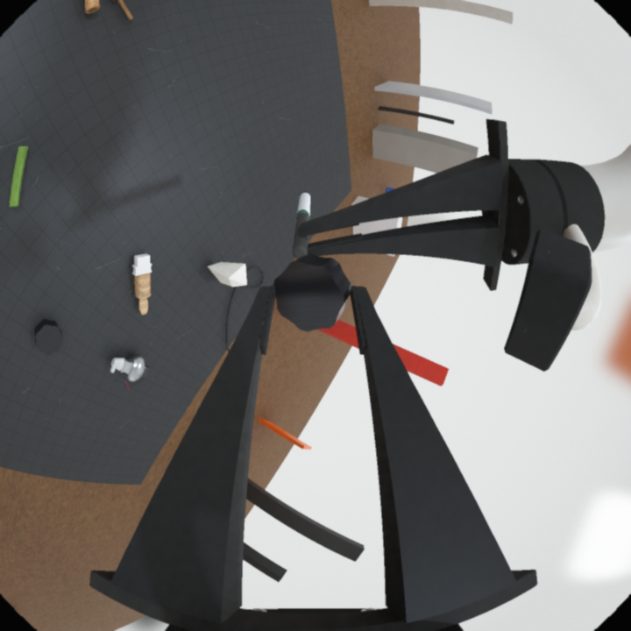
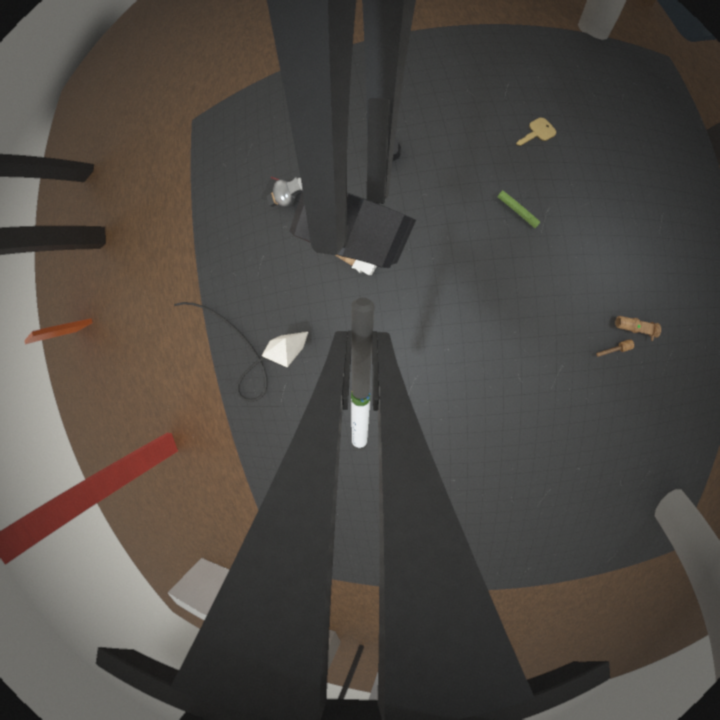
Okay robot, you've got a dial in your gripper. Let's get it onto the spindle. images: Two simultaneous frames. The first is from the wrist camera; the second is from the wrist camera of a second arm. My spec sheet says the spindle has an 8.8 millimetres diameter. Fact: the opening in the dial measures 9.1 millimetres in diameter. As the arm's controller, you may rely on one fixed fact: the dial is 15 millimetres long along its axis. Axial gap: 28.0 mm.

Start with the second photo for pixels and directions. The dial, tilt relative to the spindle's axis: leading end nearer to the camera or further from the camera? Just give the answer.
nearer
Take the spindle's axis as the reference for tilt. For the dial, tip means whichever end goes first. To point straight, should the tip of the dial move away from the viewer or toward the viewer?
away
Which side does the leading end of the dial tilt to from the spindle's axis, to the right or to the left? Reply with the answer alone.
left
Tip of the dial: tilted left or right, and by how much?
Left by 20°
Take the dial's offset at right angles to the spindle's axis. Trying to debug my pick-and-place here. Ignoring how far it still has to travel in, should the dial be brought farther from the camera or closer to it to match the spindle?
Farther
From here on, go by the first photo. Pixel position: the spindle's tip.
[299, 253]
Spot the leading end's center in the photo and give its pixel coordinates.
[317, 287]
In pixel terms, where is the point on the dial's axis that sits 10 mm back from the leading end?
[310, 294]
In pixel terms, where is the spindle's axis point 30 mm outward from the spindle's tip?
[296, 283]
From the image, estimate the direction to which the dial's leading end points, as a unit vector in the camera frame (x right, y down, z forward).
[0.34, -0.43, 0.84]
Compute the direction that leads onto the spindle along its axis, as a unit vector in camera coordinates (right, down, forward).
[-0.01, -0.68, 0.74]
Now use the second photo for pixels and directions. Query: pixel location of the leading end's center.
[343, 244]
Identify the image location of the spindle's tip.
[363, 301]
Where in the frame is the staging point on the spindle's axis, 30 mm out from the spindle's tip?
[364, 227]
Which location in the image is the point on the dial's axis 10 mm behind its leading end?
[355, 213]
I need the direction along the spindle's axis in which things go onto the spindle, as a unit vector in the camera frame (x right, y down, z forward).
[-0.01, 0.67, 0.74]
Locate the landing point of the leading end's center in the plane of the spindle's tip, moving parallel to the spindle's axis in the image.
[345, 316]
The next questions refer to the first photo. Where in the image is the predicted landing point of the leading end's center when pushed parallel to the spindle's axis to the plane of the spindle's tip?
[317, 258]
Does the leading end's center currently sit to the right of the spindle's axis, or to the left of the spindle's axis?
right
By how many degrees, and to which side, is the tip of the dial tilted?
21° to the right
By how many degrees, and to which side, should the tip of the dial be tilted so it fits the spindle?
21° to the left
